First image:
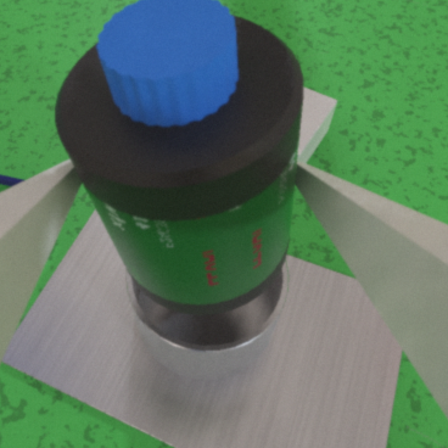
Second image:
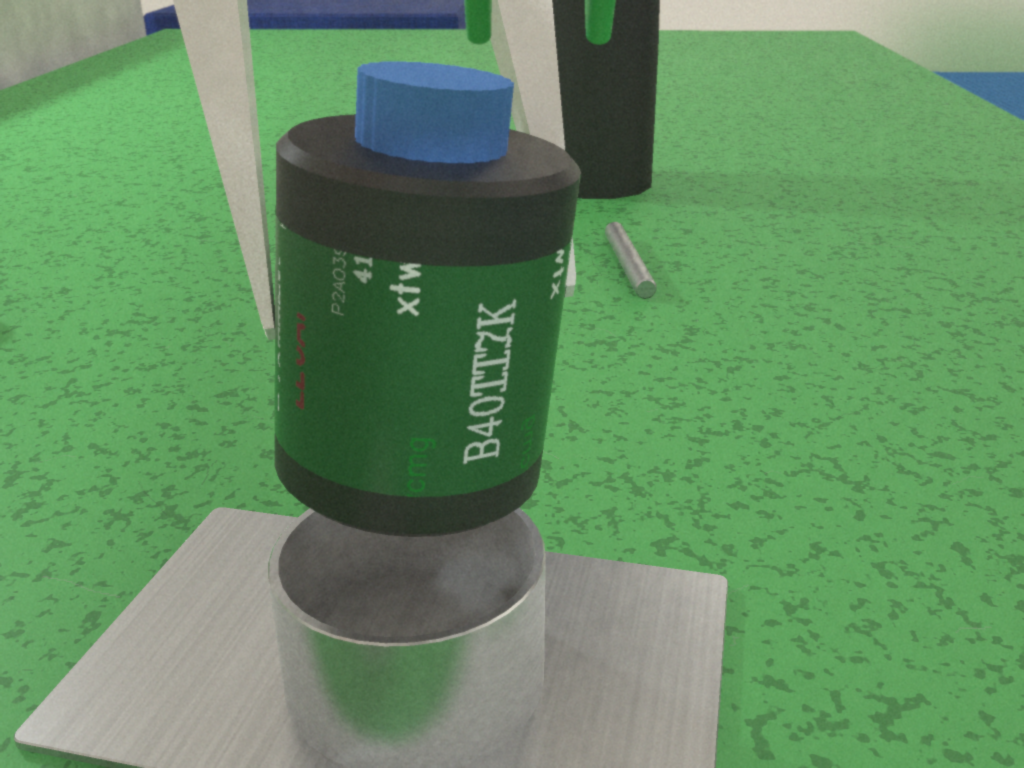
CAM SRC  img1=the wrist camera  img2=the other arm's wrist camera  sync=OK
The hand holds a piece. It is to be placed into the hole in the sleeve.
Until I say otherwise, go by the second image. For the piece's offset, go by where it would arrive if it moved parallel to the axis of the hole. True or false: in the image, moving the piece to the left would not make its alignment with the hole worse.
True
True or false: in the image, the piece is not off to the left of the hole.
True
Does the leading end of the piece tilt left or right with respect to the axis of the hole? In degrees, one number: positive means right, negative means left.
-6.4
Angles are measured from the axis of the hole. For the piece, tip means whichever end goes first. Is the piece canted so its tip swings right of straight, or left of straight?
Left
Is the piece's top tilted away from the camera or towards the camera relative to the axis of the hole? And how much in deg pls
0.4° away
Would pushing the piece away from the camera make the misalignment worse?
No
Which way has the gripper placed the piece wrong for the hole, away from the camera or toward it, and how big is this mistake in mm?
Toward the camera, 0.7 mm.
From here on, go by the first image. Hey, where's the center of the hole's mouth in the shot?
(206, 270)
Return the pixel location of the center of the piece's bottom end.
(204, 238)
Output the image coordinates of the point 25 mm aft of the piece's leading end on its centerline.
(196, 194)
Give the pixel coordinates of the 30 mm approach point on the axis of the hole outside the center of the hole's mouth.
(208, 227)
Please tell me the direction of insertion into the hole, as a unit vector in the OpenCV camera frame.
[0.03, 0.58, 0.82]
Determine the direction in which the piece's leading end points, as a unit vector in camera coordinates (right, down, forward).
[0.14, 0.57, 0.81]
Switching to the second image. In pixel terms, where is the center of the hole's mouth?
(408, 550)
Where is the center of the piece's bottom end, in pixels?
(408, 467)
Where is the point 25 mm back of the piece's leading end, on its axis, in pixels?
(416, 358)
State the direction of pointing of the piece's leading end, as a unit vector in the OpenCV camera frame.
[-0.11, 0.90, 0.43]
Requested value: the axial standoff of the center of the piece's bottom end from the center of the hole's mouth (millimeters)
21.7
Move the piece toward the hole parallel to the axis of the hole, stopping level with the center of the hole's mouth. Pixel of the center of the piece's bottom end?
(413, 552)
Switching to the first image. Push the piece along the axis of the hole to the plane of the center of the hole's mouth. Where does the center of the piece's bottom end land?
(203, 268)
